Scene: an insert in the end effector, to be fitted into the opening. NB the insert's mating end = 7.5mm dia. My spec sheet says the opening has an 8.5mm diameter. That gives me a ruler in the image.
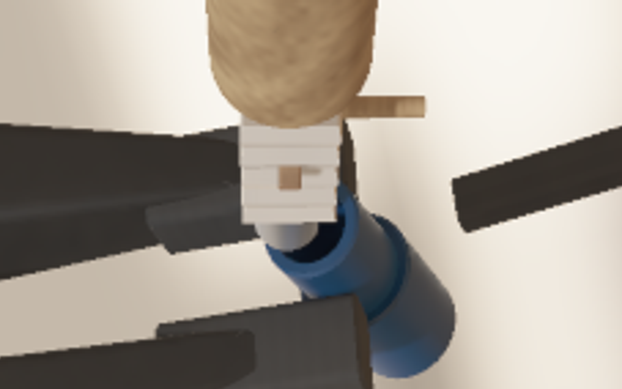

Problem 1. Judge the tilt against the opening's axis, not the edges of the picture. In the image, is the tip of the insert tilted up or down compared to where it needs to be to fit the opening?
down
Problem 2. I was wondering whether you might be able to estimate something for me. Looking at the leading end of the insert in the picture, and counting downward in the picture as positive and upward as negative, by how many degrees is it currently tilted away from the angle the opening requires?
+7.0°
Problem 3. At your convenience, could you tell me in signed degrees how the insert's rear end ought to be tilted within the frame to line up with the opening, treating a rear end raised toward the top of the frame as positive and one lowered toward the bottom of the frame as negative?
-7.0°
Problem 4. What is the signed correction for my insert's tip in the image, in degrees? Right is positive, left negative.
21.3°
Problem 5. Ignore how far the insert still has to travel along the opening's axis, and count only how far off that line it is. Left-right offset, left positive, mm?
2.0 mm
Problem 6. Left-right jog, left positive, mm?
-2.0 mm
